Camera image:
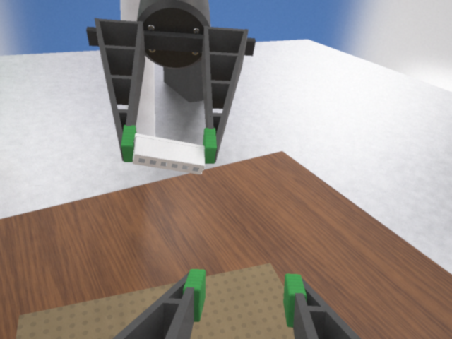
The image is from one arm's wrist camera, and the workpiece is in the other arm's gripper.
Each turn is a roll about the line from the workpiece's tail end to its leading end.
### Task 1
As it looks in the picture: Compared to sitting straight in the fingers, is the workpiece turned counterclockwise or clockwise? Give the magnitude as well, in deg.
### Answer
clockwise, 13°
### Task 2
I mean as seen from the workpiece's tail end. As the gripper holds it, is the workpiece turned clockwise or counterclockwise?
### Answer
counterclockwise
